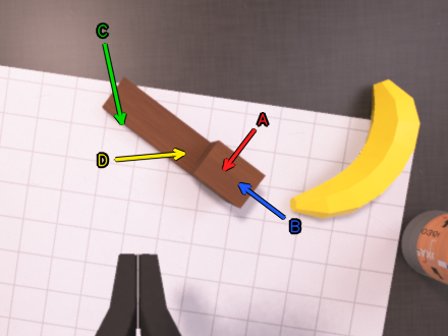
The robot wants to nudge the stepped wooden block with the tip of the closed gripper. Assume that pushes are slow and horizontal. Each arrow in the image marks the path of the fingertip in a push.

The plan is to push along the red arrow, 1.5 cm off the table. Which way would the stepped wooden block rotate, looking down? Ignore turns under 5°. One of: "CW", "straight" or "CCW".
CW
